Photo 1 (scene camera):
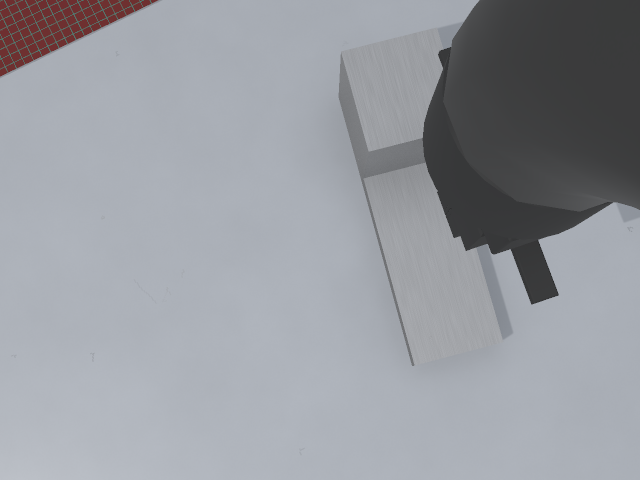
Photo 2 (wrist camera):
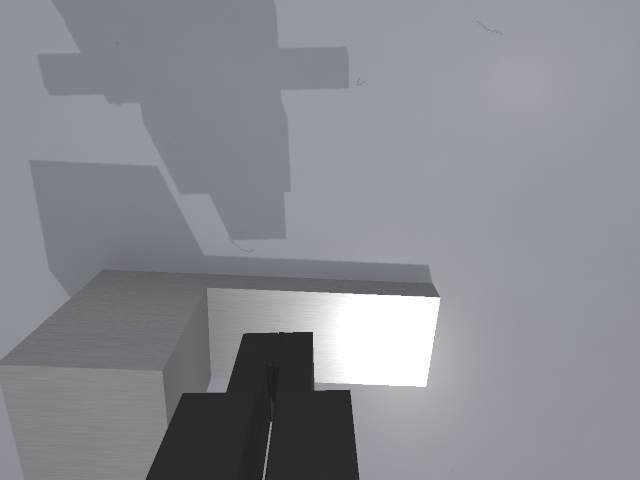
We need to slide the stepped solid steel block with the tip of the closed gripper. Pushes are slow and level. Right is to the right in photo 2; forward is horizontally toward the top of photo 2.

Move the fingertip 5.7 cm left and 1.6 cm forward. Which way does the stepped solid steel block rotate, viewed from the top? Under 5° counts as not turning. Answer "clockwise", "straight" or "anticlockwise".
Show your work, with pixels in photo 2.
The push goes from [279, 358] to [119, 321].
In photo 2, it goes mostly left.
The center of mass is at [192, 352]. Projected to the push's height, it's at [173, 393].
The push's line passes above the center of mass.
Pushing left, above the center of mass, turns it counterclockwise.
Answer: anticlockwise
